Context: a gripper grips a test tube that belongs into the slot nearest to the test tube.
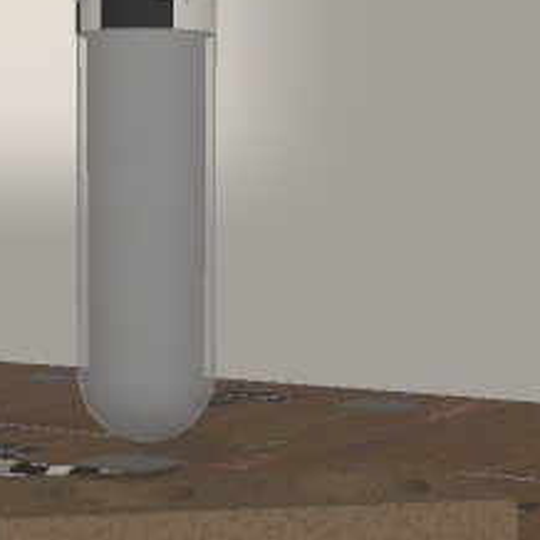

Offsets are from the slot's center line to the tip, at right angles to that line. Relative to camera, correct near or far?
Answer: Near
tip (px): (146, 440)
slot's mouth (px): (122, 493)
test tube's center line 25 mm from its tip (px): (146, 265)
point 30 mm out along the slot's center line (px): (121, 279)
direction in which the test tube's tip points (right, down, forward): [0.00, 1.00, 0.09]
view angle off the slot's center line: 80°
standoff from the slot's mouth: 6.8 mm
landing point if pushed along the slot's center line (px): (146, 487)
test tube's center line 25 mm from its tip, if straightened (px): (146, 265)
